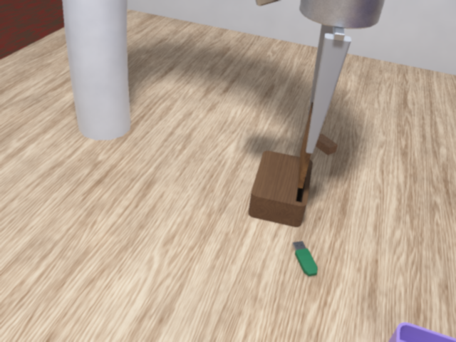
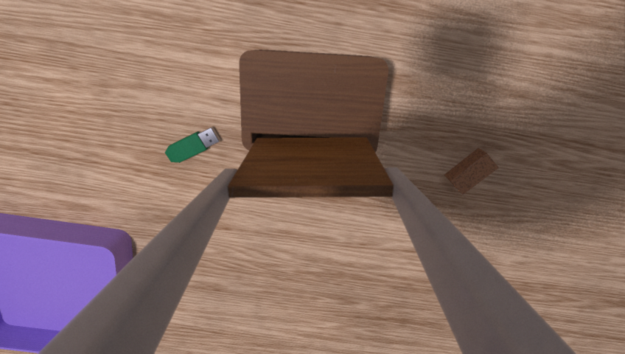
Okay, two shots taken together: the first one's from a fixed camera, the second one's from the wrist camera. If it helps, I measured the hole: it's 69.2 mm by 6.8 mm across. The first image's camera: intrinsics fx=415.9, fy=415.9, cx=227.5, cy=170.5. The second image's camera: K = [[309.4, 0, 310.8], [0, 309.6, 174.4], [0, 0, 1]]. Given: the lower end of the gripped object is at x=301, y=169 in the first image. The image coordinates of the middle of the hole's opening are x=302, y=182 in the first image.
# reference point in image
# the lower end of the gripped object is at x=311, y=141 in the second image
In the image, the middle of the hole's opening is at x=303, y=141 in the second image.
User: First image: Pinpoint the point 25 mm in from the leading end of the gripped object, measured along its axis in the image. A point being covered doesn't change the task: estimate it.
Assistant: x=305, y=152

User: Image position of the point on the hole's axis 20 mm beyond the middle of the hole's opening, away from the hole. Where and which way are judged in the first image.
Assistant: x=305, y=169

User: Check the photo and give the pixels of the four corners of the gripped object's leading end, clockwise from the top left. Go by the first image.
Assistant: x=300, y=152, x=304, y=153, x=302, y=188, x=297, y=187

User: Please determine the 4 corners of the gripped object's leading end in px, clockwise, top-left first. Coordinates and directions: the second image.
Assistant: x=256, y=138, x=366, y=137, x=366, y=145, x=257, y=146

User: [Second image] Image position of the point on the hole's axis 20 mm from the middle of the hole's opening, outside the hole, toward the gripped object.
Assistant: x=302, y=150

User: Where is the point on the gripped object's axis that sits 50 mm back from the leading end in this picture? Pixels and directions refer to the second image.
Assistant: x=310, y=172

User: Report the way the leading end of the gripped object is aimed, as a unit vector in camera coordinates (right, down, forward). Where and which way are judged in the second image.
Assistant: [0.01, -0.39, 0.92]

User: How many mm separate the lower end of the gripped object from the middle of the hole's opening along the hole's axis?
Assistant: 14.5 mm

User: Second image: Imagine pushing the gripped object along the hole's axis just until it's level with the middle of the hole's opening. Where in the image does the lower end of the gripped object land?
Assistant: x=311, y=135

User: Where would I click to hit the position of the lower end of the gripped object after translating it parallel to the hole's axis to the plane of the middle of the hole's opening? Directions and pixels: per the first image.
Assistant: x=299, y=178

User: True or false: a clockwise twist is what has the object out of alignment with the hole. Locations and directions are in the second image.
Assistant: False

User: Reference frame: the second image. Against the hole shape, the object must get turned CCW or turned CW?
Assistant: CW

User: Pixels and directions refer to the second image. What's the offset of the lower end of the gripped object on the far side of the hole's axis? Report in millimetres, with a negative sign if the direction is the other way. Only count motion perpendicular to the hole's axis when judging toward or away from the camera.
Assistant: -4.2

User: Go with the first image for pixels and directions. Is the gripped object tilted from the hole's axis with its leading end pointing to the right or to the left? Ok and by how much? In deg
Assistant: 0°
